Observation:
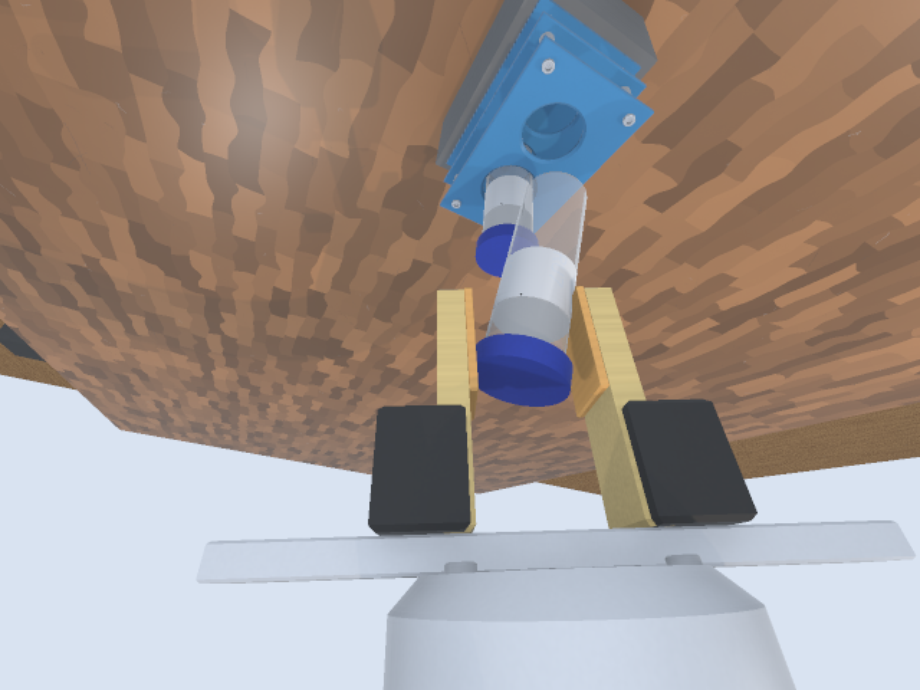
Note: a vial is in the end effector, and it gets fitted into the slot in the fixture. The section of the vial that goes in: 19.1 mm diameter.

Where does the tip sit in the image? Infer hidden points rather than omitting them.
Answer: (555, 197)

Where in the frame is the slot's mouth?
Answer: (552, 135)

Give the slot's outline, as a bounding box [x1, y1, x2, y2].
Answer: [521, 105, 583, 161]

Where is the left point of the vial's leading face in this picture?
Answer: (527, 198)

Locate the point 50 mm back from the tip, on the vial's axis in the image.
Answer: (528, 325)

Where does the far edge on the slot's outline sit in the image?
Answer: (553, 161)

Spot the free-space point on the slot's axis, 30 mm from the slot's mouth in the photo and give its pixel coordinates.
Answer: (555, 192)

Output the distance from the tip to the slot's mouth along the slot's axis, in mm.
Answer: 33 mm

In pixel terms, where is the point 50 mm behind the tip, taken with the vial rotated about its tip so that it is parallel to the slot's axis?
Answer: (563, 335)

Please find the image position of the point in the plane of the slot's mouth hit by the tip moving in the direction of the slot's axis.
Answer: (551, 133)

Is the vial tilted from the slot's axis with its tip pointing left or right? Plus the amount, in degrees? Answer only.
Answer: right, 9.1°

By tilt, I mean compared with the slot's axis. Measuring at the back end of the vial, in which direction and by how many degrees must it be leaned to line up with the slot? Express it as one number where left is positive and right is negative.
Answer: -9.1°

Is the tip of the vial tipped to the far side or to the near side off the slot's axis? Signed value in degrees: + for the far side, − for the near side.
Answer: 4.7
